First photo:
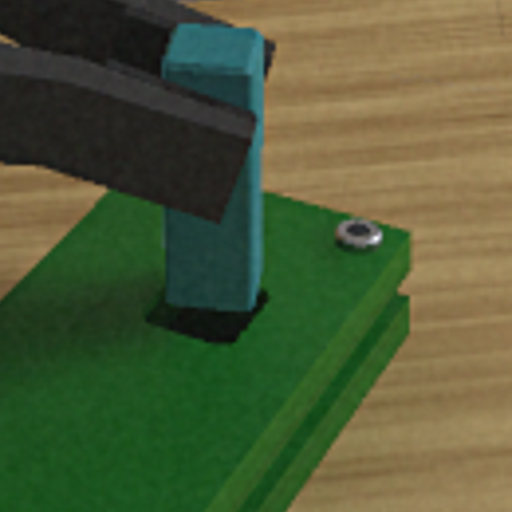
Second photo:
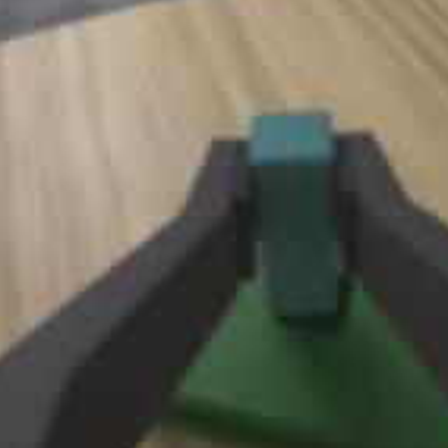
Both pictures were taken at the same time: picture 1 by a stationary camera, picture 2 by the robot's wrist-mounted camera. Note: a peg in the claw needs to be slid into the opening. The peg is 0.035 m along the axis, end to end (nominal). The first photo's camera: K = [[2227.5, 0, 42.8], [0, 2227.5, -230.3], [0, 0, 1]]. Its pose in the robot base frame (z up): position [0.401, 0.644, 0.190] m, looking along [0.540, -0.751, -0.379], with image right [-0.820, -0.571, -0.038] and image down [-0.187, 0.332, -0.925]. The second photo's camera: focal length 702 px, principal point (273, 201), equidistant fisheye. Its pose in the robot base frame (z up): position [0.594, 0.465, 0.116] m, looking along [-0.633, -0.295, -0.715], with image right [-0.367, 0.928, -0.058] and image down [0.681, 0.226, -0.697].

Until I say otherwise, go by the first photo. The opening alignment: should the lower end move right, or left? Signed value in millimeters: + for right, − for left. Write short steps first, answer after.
Lower end at (214, 286), opening at (205, 305)
Gap along the axis ≈ 1.5 mm
Pushed straight in, it lands at (214, 296)
Its miss has a component of 9.0 px right
Scale that way ≈ 7.75 px/mm
Offset = 9.0 / 7.75 = 1.2 mm
Answer: -1.2
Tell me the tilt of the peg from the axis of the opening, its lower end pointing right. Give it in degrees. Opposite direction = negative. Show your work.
Lower end at (214, 286)
30 mm back along its center line: (213, 83)
If it were straight, that would be at (212, 85)
The difference has a component of 0.9 px right
At about 8.06 px/mm, that's 0.9 / 8.06 = 0.1 mm
Its back end leans asin(0.1 / 30) = 0° that way
Answer: 0
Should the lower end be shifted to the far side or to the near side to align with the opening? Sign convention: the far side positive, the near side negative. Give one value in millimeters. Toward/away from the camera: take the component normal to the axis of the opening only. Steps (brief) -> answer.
The first photo: lower end at (214, 286), opening at (205, 305)
The second photo: lower end at (301, 290), opening at (314, 298)
Let g be the gap along the axis, d the offset away from the first photo's camera, and s the offset to the right in the first photo
s ≈ 1.2 mm
In the first photo it looks 2.4 mm out along the axis: 0.81 g + 0.59 d = 2.4
In the second photo it looks -2.2 mm across the axis (right is positive): -0.98 d - 0.19 s = -2.2
Solving: g = 1.5 mm, d = 2.0 mm
Answer: -2.0
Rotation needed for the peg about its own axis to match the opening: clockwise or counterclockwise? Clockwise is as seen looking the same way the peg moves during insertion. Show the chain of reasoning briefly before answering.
Across its lower end, its midline runs from (176, 283) to (252, 290)
Matched to the opening, that would run from (180, 276) to (249, 297)
So it's rolled about 18° counterclockwise
Answer: clockwise
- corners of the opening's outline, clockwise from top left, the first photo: (184, 267), (269, 293), (227, 345), (140, 318)
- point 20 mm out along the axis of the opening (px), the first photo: (203, 173)
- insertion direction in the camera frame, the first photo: [0.04, 0.92, 0.38]
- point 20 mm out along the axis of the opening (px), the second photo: (312, 221)
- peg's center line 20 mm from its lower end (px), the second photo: (296, 211)
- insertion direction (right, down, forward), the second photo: [0.06, 0.70, 0.72]
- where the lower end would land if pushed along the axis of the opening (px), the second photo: (301, 295)
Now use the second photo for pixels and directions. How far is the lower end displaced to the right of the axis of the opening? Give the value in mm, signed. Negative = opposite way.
-2.2
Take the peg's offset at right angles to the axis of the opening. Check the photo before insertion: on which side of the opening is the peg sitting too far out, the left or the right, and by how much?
The left, 2.2 mm
